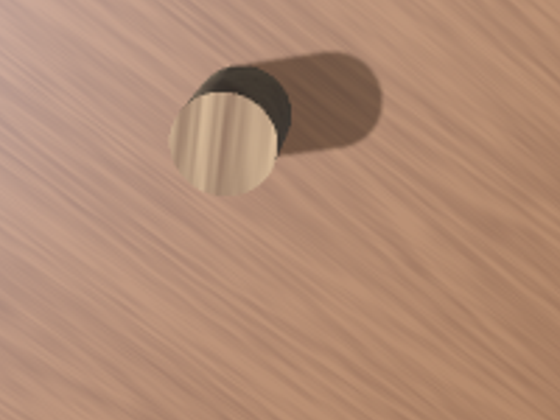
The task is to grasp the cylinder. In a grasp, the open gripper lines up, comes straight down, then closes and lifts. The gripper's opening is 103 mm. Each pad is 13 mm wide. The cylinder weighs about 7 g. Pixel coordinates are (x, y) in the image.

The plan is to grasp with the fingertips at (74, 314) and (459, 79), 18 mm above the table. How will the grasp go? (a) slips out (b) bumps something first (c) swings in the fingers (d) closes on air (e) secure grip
a
